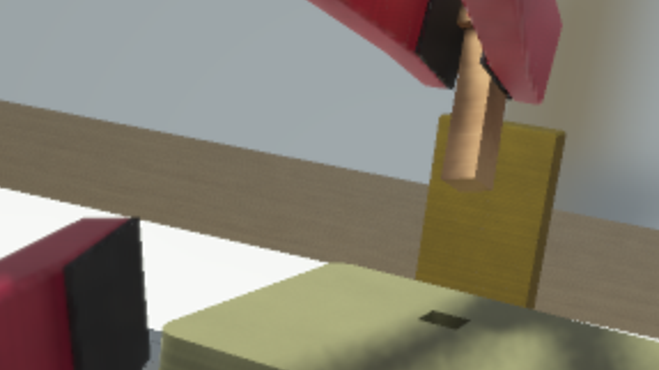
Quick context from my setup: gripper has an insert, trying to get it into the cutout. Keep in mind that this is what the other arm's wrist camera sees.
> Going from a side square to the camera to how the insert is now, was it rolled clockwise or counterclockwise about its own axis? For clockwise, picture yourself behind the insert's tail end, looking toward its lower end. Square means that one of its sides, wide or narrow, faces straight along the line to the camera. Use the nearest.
clockwise

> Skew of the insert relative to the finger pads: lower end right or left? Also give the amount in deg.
right, 8°

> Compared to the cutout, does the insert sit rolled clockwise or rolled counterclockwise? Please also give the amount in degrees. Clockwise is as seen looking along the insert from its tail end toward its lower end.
Hard to tell from this view: somewhere between 20° clockwise and 8° counterclockwise. A closer look or another angle would help.

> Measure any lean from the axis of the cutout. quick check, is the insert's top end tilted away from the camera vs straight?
yes

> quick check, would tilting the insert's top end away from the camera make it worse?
yes

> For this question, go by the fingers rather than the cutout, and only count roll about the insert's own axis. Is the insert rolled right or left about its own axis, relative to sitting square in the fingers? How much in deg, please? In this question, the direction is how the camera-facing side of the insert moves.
Hard to tell from this view: somewhere between 36° left and 8° left. A closer look or another angle would help.

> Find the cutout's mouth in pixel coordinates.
[444, 319]

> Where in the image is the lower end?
[466, 185]

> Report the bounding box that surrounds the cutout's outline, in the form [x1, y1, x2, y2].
[416, 310, 471, 330]

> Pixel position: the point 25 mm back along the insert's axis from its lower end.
[483, 81]

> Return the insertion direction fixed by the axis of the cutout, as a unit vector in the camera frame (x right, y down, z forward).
[-0.14, 0.96, 0.25]

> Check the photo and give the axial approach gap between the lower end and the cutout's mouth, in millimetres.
32 mm

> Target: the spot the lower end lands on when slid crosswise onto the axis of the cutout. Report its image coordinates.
[465, 185]

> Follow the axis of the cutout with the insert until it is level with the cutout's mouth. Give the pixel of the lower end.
[445, 319]
